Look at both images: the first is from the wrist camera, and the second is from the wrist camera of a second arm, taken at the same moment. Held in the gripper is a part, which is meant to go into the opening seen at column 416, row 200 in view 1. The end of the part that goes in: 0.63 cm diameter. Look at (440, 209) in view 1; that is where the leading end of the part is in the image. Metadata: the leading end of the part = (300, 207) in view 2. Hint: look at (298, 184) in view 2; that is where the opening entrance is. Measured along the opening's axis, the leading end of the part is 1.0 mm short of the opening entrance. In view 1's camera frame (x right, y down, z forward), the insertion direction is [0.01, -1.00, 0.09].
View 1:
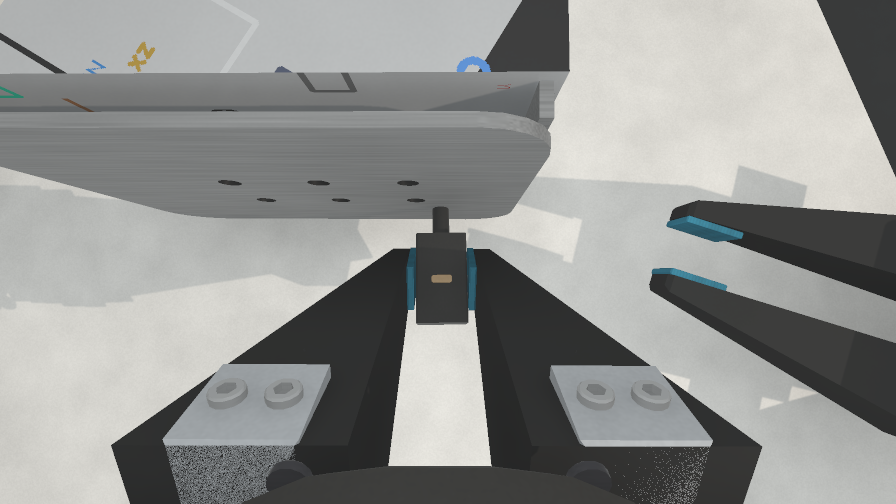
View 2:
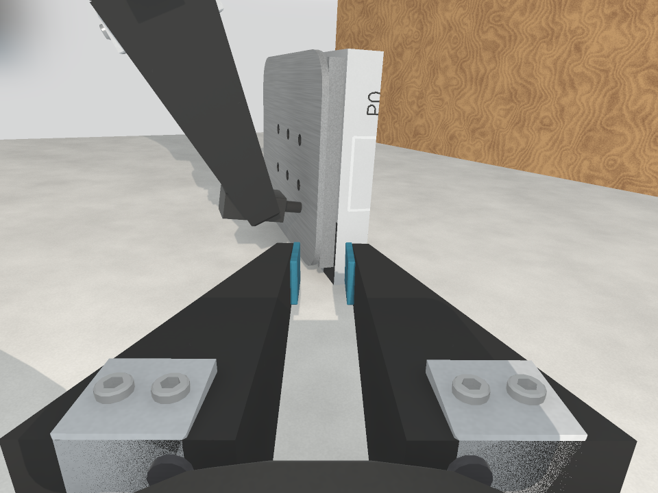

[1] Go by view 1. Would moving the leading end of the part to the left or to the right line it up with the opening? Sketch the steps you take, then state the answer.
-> Leading end at (440, 209), opening at (416, 200)
Gap along the axis ≈ 1.0 mm
Pushed straight in, it lands at (440, 206)
Its miss has a component of 24.5 px to the right
Scale that way ≈ 2.73 px/mm
Offset = 24.5 / 2.73 = 9.0 mm
=> Left

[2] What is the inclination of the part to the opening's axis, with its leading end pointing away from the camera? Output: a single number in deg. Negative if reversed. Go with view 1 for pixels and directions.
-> 7

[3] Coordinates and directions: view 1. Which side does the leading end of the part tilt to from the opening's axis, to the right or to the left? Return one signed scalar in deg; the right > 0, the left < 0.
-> -1

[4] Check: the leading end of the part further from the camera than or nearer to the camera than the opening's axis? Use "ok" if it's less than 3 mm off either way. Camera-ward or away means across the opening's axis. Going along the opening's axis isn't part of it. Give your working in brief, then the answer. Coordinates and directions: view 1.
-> View 1: leading end at (440, 209), opening at (416, 200)
View 2: leading end at (300, 207), opening at (298, 184)
Let g be the gap along the axis, d the offset away from view 1's camera, and s the offset to the right in view 1
s ≈ 9.0 mm
In view 1 it looks 3.0 mm out along the axis: 0.98 g + 0.2 d - 0.01 s = 3.0
In view 2 it looks 12.5 mm across the axis (down is positive): 0.96 d + 0.29 s = 12.5
Solving: g = 1.1 mm, d = 10.3 mm
=> Further
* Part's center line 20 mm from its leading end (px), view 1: (441, 260)
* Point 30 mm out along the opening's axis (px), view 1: (414, 285)
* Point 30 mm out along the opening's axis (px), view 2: (245, 186)
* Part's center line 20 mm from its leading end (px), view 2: (265, 204)
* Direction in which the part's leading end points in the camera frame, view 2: [0.92, 0.04, 0.38]
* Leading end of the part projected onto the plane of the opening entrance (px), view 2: (301, 207)

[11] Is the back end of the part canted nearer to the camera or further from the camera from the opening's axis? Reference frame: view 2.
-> Nearer

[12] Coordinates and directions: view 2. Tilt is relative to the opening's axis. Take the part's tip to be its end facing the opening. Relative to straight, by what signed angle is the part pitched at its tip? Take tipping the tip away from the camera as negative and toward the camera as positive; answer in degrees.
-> -4°
